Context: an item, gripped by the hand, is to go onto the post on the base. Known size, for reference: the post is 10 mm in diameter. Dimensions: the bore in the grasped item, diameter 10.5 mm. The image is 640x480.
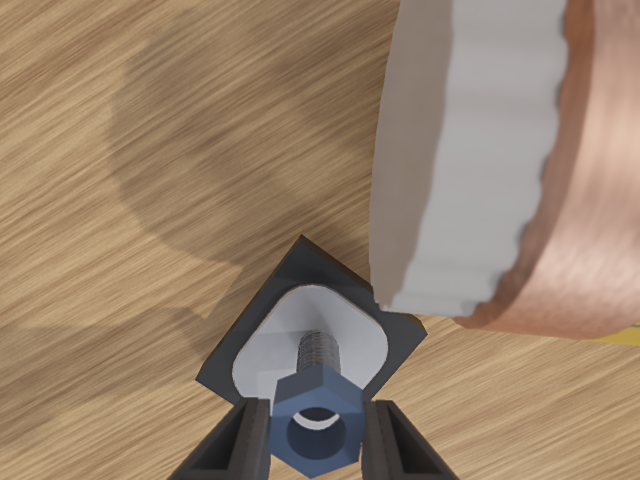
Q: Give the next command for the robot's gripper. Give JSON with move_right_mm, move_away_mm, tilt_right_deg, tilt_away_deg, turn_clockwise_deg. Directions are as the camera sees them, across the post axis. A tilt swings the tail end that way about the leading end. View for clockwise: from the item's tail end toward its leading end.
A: {"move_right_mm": 0.1, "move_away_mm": -0.1, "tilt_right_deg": 0, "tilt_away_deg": 0, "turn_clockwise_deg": 0}
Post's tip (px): [317, 400]
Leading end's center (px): [316, 405]
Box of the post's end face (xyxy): [293, 378, 342, 422]
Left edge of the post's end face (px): [293, 400]
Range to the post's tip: 9.4 cm
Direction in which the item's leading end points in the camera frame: [0.00, -0.23, 0.97]
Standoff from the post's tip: 1.4 mm
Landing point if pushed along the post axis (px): [317, 401]
